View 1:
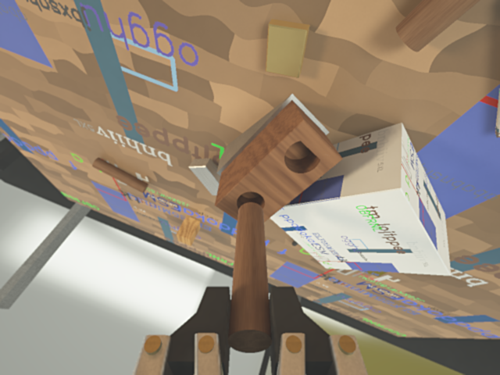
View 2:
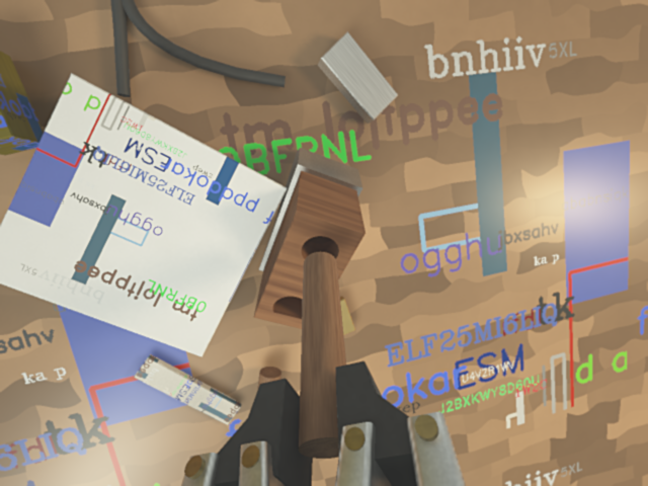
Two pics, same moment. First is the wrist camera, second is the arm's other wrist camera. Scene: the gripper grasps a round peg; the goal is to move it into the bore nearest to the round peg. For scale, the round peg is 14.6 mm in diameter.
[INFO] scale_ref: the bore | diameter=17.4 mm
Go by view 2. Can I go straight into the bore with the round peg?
Yes. It's lined up and straight, so slide it straight in.
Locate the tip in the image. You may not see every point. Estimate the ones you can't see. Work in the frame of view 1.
(250, 212)
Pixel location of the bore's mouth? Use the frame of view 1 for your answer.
(250, 203)
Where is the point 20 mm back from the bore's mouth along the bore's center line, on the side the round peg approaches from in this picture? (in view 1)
(250, 225)
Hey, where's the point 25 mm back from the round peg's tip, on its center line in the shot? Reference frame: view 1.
(250, 243)
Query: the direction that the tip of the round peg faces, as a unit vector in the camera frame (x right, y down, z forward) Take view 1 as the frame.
[0.01, -0.51, 0.86]
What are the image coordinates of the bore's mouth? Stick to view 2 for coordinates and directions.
(320, 251)
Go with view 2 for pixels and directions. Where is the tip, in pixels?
(320, 264)
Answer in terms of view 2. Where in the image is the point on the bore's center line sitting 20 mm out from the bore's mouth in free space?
(320, 281)
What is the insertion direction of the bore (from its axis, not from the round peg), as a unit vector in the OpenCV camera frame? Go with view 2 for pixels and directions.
[-0.01, -0.59, 0.80]
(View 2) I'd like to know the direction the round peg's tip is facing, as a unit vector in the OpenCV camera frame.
[-0.03, -0.62, 0.78]
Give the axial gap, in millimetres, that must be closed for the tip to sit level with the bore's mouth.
9.2 mm
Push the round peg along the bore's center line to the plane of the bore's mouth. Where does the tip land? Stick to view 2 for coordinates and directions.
(320, 251)
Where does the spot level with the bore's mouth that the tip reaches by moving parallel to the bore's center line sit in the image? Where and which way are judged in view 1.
(250, 203)
